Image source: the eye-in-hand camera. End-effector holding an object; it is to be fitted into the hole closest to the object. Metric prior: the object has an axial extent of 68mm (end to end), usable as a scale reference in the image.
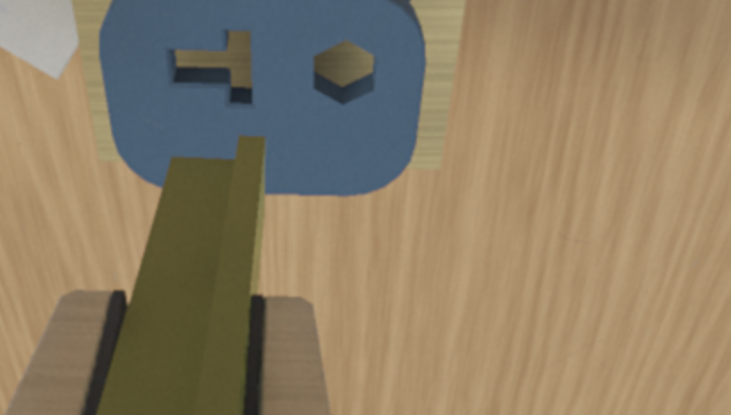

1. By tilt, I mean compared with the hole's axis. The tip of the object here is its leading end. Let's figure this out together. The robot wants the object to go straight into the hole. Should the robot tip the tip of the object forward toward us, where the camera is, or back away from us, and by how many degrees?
Forward toward us, 6 degrees.

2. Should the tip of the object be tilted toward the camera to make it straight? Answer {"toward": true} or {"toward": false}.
{"toward": true}

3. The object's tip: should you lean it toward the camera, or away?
toward

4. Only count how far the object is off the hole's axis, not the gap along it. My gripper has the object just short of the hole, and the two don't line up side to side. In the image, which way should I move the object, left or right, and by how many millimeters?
Left, 5 mm

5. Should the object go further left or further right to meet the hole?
left
